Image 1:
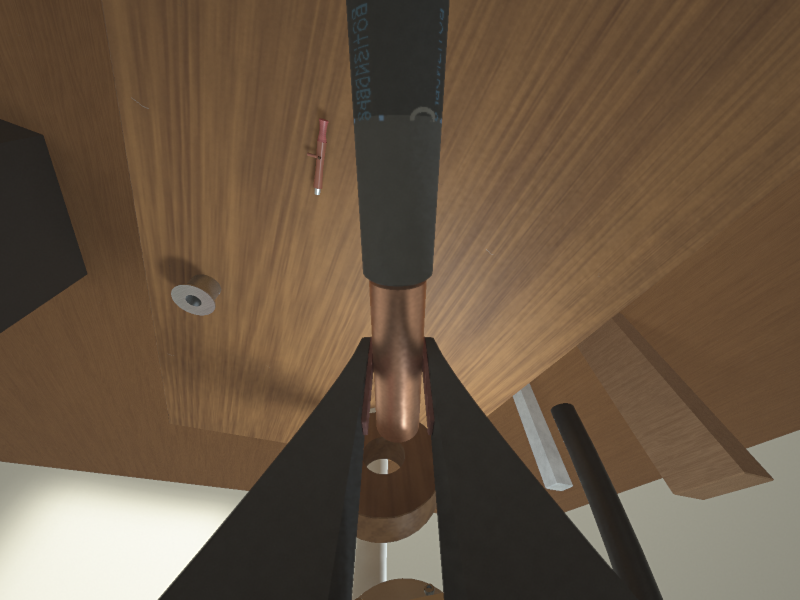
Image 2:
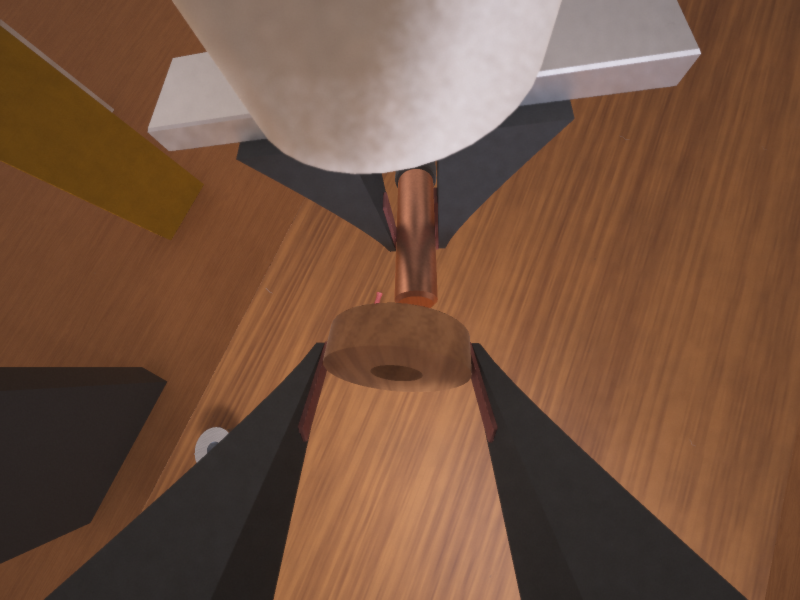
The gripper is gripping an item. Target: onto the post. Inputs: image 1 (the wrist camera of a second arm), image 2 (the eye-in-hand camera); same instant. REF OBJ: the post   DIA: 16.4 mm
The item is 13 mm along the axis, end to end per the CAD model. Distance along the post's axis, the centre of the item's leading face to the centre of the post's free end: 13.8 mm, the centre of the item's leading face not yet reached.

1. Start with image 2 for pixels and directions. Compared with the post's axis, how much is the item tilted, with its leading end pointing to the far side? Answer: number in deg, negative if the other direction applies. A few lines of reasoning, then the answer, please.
If it were straight, the item would be seen about 72° from end-on
It's seen about 66° from end-on
Its back end leans 72 - 66 = 6° to the near side, so its leading end points to the far side
=> 6

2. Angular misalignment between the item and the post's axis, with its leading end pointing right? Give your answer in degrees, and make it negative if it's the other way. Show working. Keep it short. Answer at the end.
Leading end at x=399, y=337
10 mm back along its center line: x=397, y=364
If it were straight, that would be at x=399, y=365
The difference has a component of 1.7 px left
At about 2.98 px/mm, that's 1.7 / 2.98 = 0.6 mm
Its back end leans asin(0.6 / 10) = 3° that way, so its leading end points right
=> 3

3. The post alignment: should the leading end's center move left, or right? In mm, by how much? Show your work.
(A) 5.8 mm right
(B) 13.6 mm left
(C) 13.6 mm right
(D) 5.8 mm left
Leading end at x=399, y=337, post at x=416, y=304
Gap along the axis ≈ 13.8 mm
Pushed straight on, it lands at x=400, y=301
Its miss has a component of 15.6 px left
Scale that way ≈ 2.67 px/mm
Offset = 15.6 / 2.67 = 5.8 mm
=> A

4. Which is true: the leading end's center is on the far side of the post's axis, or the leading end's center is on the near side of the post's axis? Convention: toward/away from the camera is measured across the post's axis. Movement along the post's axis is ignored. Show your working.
Image 2: leading end at x=399, y=337, post at x=416, y=304
Image 1: leading end at x=383, y=454, post at x=397, y=425
Let g be the gap along the axis, d the offset away from image 2's camera, and s the offset to the right in image 2
s ≈ -5.8 mm
In image 2 it looks 11.7 mm out along the axis: 0.91 g + 0.41 d + 0.01 s = 11.7
In image 1 it looks 10.5 mm out along the axis: 0.62 g - 0.78 d - 0.09 s = 10.5
Solving: g = 13.8 mm, d = -1.9 mm
=> Near side
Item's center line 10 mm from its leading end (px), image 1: x=383, y=471
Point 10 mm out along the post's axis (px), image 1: x=397, y=442
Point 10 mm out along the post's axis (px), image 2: x=416, y=329
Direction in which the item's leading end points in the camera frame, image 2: [0.08, -0.86, 0.51]
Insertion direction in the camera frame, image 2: [0.02, -0.91, 0.42]
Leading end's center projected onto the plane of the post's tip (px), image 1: x=383, y=431

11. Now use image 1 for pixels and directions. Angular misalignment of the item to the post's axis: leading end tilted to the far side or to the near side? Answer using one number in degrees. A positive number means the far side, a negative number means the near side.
6
